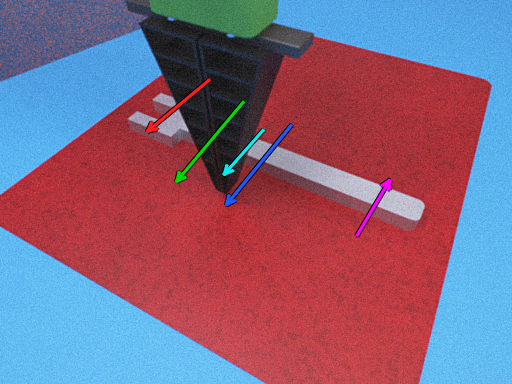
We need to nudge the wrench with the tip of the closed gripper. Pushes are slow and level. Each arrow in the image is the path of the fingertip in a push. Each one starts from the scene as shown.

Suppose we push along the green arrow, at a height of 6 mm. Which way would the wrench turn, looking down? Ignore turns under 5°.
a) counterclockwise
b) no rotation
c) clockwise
a

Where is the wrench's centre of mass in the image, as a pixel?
(252, 152)

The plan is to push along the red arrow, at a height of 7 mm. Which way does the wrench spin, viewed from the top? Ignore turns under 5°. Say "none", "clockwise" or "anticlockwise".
anticlockwise

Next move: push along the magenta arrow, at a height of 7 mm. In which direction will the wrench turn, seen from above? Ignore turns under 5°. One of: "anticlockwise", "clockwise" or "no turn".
anticlockwise

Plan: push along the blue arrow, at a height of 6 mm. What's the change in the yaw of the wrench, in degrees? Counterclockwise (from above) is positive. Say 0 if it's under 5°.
-31
